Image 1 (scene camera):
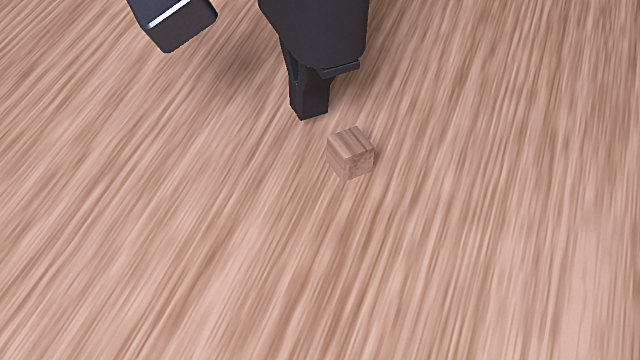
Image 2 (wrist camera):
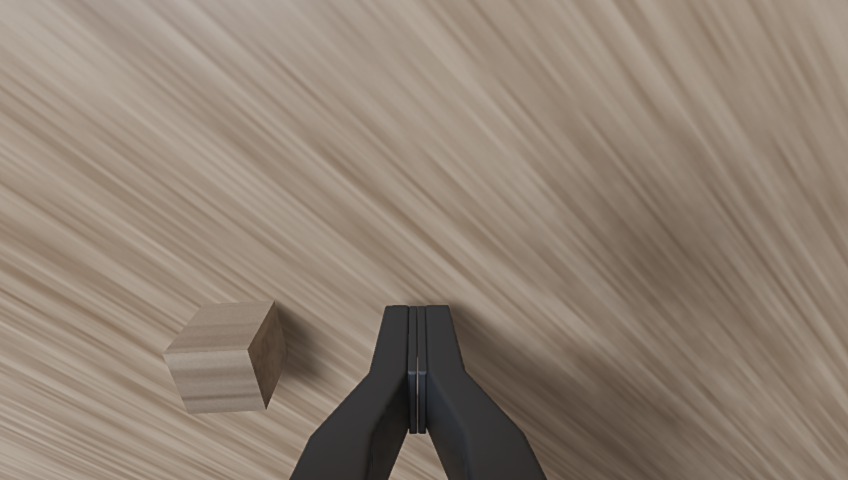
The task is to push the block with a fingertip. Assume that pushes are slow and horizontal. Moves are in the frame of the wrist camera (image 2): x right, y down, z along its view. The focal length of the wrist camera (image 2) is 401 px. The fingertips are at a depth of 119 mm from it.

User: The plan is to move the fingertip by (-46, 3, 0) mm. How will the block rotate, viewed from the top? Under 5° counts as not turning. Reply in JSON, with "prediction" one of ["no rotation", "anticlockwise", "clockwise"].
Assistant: {"prediction": "no rotation"}

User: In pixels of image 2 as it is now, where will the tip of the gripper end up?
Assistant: (264, 342)

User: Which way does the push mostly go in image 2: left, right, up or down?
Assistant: left

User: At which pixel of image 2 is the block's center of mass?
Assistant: (233, 354)
